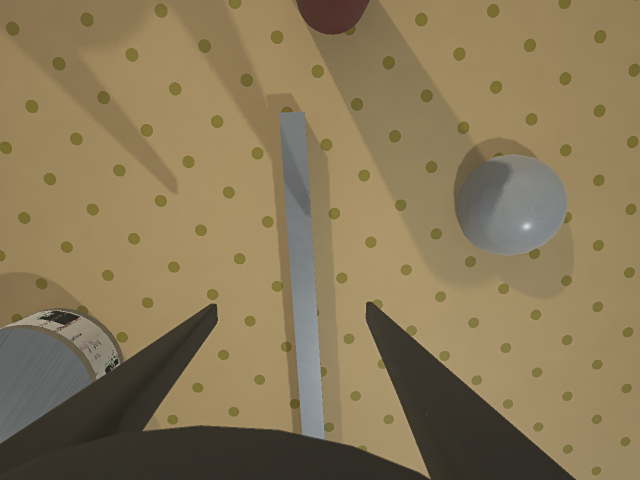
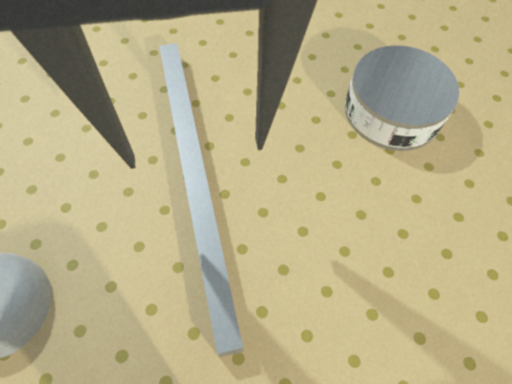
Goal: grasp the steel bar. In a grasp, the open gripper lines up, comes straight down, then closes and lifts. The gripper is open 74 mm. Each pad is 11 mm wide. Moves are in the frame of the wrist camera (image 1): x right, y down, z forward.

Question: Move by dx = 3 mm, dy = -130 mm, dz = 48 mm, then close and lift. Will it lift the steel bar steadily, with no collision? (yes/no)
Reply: no

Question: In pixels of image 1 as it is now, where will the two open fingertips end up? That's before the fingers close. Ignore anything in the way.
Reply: [246, 94] and [360, 95]

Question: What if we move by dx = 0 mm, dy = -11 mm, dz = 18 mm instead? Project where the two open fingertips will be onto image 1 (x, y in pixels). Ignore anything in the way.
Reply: [227, 286] and [361, 285]

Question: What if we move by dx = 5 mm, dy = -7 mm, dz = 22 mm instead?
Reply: [238, 291] and [368, 290]

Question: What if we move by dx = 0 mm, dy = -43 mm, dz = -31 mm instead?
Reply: [193, 223] and [376, 222]

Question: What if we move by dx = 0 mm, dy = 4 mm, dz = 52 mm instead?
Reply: [242, 301] and [354, 299]

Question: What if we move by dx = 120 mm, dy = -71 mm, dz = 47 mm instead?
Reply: [427, 186] and [540, 186]

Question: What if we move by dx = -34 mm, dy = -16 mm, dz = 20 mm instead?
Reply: [167, 276] and [300, 274]
